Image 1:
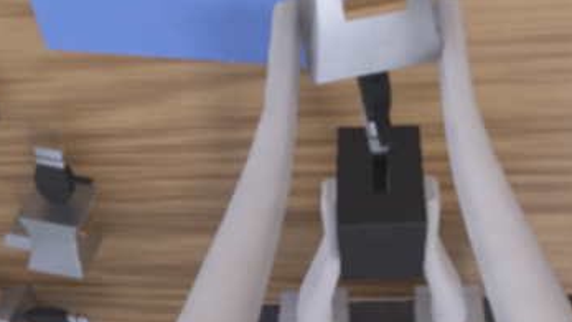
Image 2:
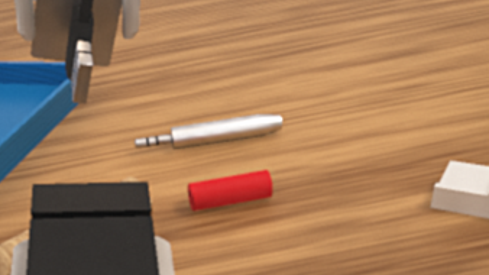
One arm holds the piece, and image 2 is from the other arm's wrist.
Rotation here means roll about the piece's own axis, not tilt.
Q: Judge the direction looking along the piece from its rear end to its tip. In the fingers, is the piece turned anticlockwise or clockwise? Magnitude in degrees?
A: 10 degrees anticlockwise

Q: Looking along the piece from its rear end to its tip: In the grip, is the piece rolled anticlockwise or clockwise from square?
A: Anticlockwise

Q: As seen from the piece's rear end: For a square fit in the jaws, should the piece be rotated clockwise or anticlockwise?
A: Clockwise
